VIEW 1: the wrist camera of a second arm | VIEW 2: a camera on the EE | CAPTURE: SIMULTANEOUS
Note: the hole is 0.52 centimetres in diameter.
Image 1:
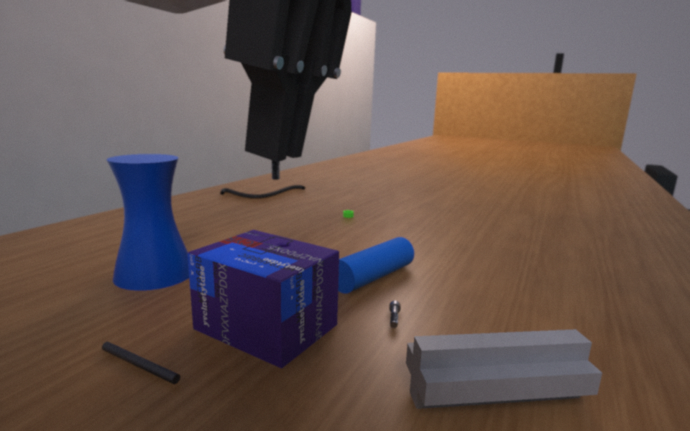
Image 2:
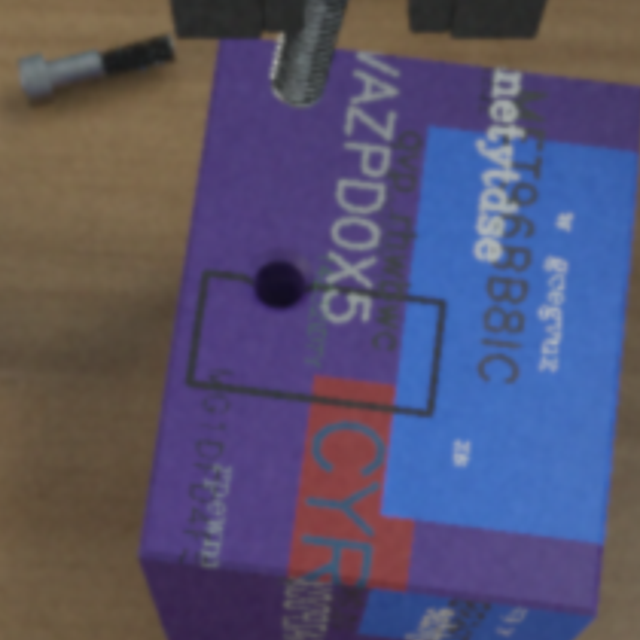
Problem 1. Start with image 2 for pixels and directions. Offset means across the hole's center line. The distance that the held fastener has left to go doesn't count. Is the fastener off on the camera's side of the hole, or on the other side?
the camera's side

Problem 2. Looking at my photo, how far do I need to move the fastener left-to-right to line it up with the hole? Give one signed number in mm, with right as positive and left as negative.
-1 mm

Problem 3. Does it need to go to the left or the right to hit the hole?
left

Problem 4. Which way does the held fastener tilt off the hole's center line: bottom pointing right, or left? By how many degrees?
left, 9 deg

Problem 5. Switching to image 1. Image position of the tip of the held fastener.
(275, 178)

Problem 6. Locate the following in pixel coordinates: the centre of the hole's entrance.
(284, 244)

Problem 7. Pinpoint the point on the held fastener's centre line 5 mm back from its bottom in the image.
(275, 168)

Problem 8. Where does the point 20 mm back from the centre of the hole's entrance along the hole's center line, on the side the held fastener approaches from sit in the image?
(283, 205)

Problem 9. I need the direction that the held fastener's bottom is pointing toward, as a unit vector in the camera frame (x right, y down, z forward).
[-0.06, 0.89, 0.45]

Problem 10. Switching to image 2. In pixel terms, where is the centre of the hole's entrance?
(279, 280)

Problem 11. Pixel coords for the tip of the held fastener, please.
(297, 86)

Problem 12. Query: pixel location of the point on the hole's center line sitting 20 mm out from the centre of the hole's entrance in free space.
(281, 153)

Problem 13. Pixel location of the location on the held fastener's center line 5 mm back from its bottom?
(310, 30)

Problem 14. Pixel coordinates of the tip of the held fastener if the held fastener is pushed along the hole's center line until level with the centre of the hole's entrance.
(290, 315)

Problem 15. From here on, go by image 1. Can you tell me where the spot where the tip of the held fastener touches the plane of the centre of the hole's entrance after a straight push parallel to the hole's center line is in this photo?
(276, 244)

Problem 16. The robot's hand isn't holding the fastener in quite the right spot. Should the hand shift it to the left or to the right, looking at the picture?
It should shift it to the right.

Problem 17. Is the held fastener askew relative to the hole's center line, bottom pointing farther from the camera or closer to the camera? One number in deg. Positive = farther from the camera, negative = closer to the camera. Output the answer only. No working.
+11

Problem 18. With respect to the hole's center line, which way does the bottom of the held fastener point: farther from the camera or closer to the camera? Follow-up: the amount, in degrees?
farther, 11 deg
